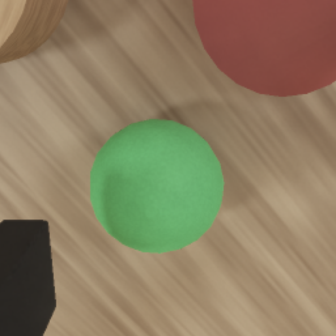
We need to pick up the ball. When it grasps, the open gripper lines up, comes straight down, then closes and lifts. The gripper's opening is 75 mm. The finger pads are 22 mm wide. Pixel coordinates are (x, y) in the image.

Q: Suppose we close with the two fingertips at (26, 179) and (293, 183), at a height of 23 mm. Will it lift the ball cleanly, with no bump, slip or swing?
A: Yes.
